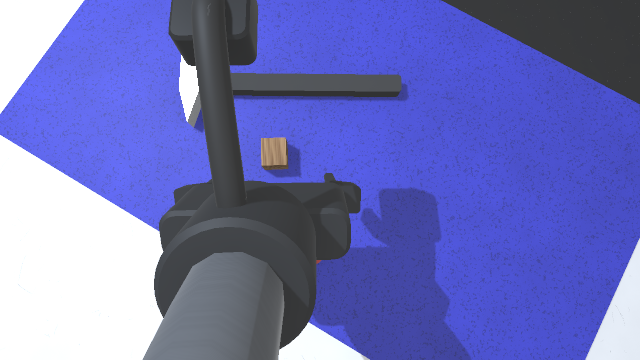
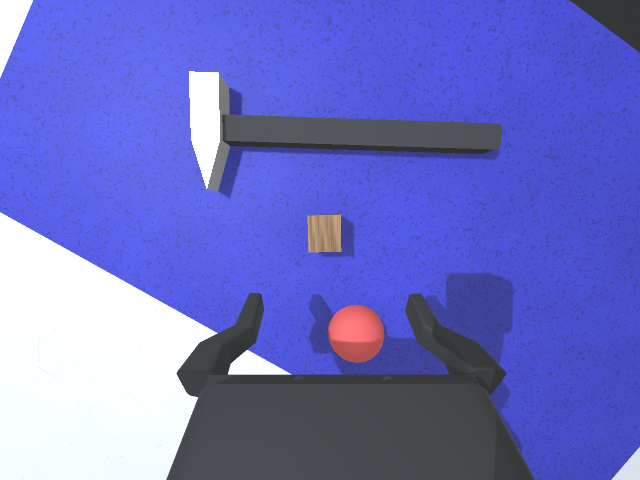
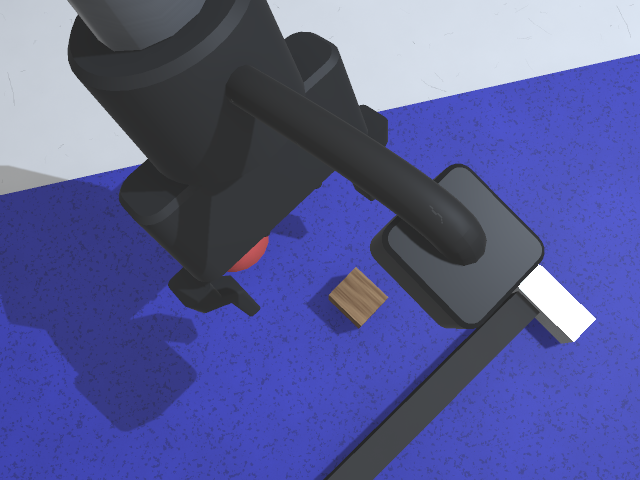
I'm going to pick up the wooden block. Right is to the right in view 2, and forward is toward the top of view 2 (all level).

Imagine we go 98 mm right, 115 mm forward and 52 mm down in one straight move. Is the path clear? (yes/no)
no
